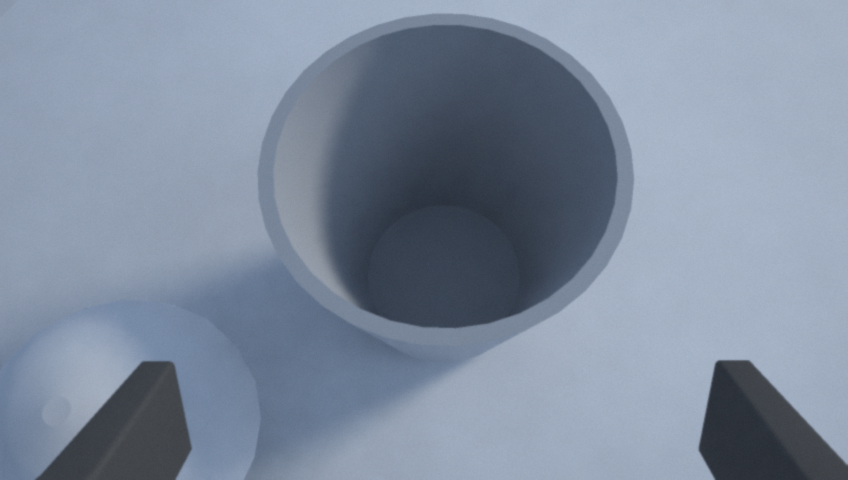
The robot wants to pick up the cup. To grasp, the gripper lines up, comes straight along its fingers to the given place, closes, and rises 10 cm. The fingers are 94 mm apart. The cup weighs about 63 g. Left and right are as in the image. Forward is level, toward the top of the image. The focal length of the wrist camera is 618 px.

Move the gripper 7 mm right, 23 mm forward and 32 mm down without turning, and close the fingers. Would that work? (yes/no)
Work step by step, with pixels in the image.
Open fingertips: (278, 325) and (668, 323)
Their height above the table: 53 mm
Way in: clear.
The fingers overlap it by 25 mm from their tips.
They meet a corner or a slope.
That's too steep for friction to hold.
Answer: no
